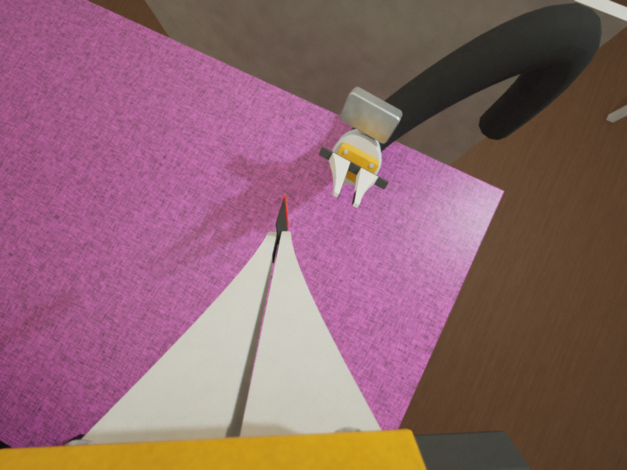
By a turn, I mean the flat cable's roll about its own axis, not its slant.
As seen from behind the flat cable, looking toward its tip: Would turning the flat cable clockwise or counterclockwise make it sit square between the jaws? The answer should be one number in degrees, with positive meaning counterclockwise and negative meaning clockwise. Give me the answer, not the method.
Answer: -3
